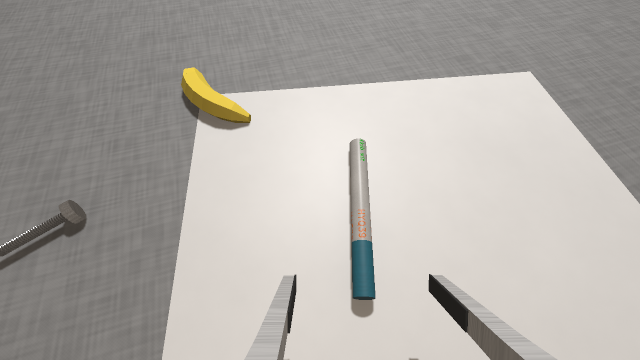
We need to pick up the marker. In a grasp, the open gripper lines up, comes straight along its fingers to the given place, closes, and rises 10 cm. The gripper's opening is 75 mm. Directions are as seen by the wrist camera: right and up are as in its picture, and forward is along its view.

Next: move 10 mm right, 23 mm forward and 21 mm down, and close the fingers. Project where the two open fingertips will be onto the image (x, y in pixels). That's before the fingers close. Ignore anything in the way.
[314, 301] and [429, 301]

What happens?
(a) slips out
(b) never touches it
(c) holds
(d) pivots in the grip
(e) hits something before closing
b

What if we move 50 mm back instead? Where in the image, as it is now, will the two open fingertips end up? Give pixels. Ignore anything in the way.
[284, 333] and [480, 331]

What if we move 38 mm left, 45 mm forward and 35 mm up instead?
[250, 211] and [352, 211]

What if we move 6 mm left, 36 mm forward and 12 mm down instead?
[291, 280] and [398, 279]

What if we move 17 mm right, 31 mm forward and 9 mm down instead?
[325, 278] and [435, 278]

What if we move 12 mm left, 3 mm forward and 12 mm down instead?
[276, 302] and [406, 302]

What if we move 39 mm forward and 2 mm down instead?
[301, 264] and [406, 264]

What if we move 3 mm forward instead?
[296, 281] and [426, 280]

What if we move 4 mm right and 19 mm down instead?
[303, 317] and [435, 316]
